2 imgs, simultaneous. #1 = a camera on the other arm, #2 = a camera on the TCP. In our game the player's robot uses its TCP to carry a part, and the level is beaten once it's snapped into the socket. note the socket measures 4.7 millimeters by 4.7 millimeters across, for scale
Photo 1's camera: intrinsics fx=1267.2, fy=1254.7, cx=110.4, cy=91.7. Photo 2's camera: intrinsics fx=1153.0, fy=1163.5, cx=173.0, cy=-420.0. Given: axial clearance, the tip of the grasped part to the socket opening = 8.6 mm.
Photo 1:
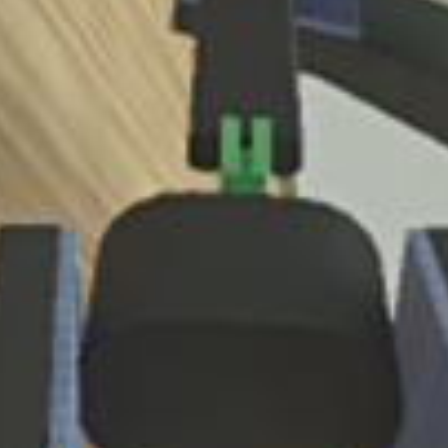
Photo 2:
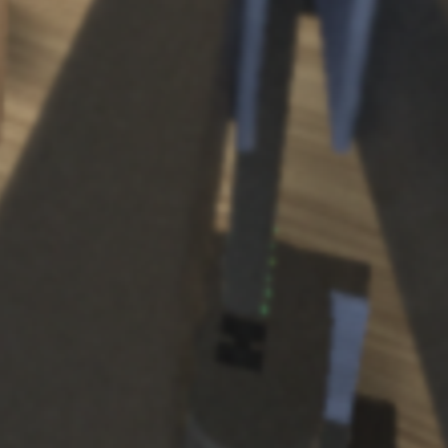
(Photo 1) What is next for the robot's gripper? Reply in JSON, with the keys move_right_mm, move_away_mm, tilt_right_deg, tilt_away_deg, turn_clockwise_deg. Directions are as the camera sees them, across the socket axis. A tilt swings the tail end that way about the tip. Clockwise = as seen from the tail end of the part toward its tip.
{"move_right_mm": 0.2, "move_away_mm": 0.0, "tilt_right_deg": 0, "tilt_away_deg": 0, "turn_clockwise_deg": 0}
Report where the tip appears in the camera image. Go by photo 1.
(245, 191)
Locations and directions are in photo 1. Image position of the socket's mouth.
(247, 252)
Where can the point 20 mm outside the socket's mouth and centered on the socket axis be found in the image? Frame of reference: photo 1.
(247, 123)
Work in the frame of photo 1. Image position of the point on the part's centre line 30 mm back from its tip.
(244, 33)
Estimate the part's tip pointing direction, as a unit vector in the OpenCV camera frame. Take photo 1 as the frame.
[-0.09, 0.49, -0.87]
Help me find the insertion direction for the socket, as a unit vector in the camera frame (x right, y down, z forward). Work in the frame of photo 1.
[-0.09, 0.49, -0.87]
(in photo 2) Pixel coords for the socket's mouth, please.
(241, 342)
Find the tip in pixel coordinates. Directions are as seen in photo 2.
(246, 292)
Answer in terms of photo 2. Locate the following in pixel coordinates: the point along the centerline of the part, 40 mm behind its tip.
(275, 12)
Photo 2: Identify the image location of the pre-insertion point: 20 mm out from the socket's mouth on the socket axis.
(253, 225)
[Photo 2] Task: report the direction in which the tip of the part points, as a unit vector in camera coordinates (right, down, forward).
[-0.03, 0.87, 0.50]
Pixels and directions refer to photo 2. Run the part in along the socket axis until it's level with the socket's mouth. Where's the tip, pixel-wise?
(241, 340)
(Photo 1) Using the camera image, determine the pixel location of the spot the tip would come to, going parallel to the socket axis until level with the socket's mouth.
(244, 251)
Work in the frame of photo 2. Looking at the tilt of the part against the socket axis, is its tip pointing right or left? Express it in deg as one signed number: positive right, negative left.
0
